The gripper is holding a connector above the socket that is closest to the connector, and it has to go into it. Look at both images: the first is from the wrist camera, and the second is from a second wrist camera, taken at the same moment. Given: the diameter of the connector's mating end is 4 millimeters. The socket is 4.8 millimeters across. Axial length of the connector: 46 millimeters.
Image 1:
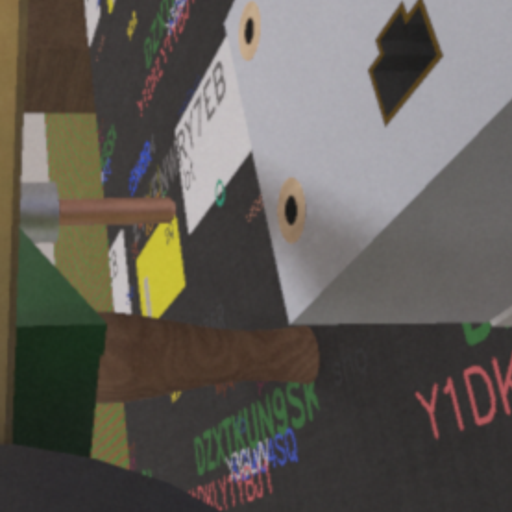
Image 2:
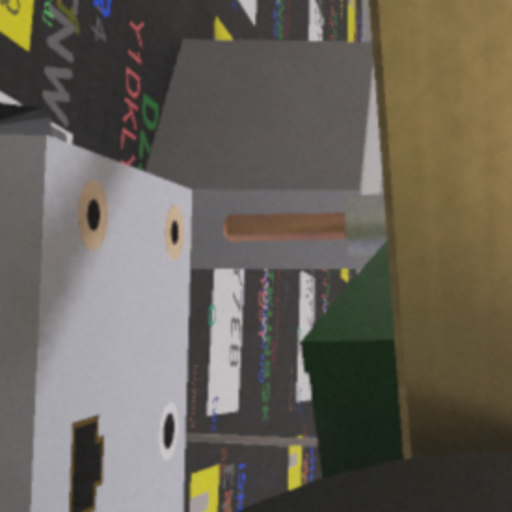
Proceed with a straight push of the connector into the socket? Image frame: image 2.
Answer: Not yet. Shift the connector 1.9 mm up in the image and 1.2 mm farther from the camera. Then push it straight in.
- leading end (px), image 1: (172, 210)
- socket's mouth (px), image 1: (291, 210)
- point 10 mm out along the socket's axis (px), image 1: (228, 210)
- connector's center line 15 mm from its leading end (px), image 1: (74, 212)
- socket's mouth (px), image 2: (93, 215)
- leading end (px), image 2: (225, 228)
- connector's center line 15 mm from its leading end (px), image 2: (329, 226)
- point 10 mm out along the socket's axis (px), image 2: (163, 215)
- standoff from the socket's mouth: 19.3 mm
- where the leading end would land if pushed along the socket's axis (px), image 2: (89, 228)
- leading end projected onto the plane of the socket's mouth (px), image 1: (297, 210)
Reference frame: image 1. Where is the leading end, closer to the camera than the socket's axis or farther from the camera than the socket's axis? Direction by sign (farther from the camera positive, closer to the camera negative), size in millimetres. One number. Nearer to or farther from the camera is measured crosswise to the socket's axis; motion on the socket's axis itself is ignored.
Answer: -2.3
